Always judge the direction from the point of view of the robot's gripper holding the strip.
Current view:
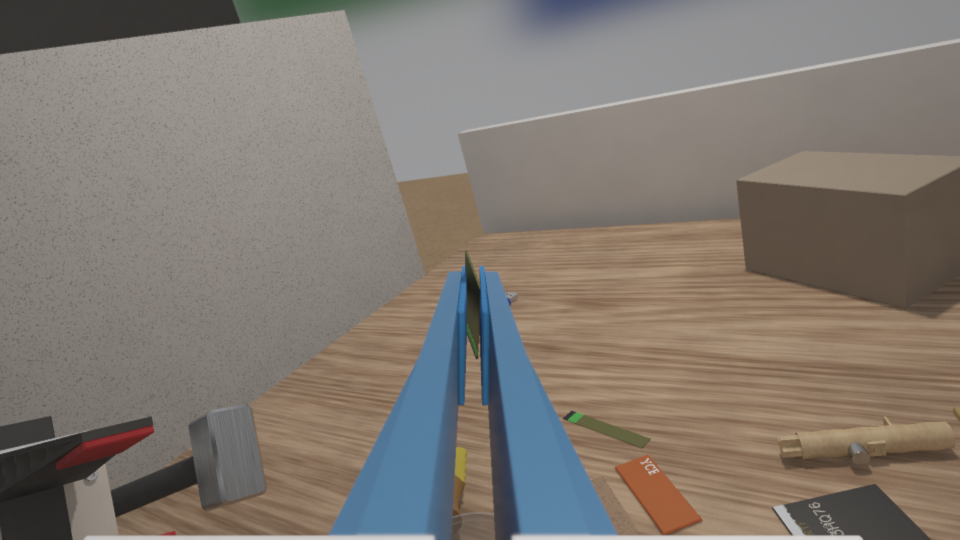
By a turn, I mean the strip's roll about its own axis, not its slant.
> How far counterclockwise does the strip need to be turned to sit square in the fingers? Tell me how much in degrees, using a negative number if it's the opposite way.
-19.7
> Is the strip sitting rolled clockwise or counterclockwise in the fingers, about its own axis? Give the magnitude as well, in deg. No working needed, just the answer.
counterclockwise, 19.7 degrees
